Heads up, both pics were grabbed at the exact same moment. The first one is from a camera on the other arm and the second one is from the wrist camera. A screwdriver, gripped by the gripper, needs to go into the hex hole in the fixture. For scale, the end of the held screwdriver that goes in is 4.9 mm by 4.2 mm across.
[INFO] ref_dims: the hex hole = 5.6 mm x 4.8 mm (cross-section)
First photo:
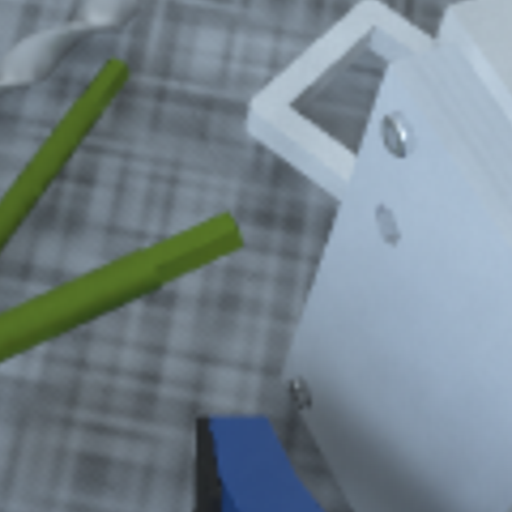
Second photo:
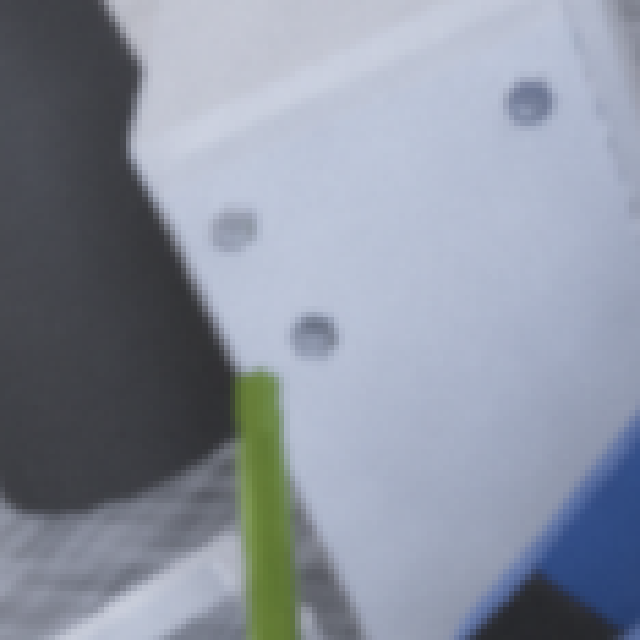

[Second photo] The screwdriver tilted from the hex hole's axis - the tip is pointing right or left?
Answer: left

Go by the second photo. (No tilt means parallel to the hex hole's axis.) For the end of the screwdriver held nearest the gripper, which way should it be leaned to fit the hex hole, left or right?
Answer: left

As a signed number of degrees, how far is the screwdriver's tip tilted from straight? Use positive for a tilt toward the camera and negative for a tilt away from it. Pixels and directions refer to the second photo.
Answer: +9.5°

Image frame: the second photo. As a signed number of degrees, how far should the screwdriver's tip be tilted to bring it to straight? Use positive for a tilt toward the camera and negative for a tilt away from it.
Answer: -9.5°

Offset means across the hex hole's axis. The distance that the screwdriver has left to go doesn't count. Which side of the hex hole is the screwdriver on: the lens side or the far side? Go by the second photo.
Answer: the lens side

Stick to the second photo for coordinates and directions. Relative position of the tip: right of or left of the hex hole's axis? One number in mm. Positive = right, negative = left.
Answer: -5
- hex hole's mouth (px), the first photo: [387, 225]
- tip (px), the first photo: [235, 228]
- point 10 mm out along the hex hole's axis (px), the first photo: [311, 253]
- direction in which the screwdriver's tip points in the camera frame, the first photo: [0.90, -0.42, 0.07]
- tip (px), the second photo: [257, 385]
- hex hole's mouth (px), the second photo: [314, 337]
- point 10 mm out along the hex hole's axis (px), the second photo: [312, 383]
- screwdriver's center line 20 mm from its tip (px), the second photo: [266, 523]
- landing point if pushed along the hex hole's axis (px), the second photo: [264, 297]
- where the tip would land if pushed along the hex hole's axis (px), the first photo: [385, 175]
